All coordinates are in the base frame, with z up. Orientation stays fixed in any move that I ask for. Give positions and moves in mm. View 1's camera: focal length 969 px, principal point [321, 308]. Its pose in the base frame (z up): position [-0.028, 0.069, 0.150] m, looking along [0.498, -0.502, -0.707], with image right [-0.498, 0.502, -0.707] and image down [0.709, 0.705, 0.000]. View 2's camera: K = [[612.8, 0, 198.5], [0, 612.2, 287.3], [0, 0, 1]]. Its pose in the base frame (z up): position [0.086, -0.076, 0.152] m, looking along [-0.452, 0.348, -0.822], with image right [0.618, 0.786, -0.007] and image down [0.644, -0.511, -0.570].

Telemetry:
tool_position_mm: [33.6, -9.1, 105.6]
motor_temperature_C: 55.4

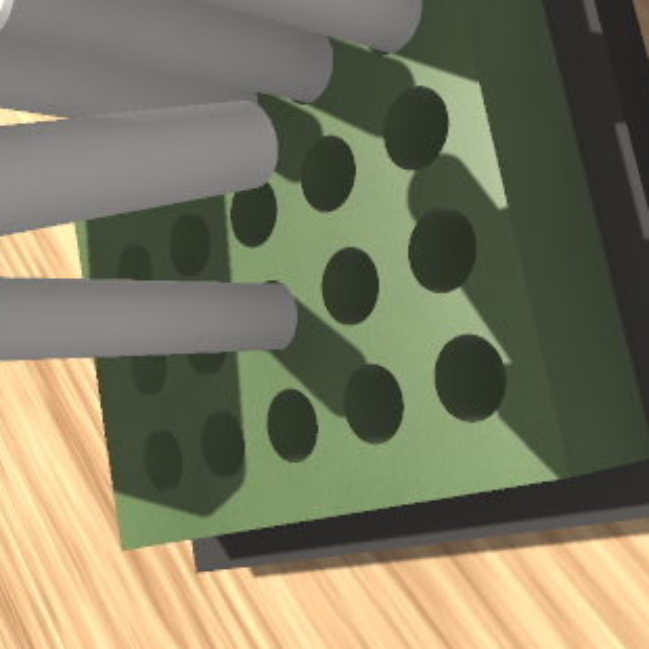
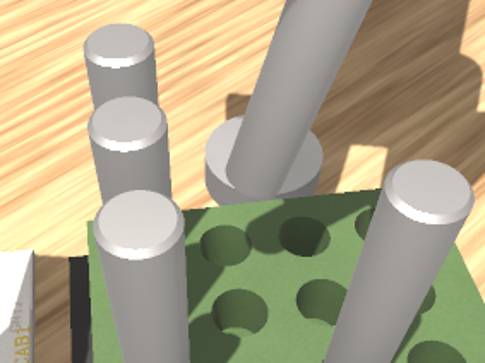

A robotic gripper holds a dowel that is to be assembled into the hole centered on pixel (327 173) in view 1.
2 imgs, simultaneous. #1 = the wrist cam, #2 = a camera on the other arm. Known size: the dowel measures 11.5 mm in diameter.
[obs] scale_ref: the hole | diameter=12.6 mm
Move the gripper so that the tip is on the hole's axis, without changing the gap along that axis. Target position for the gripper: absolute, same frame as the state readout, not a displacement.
[42.9, -18.6, 105.6]
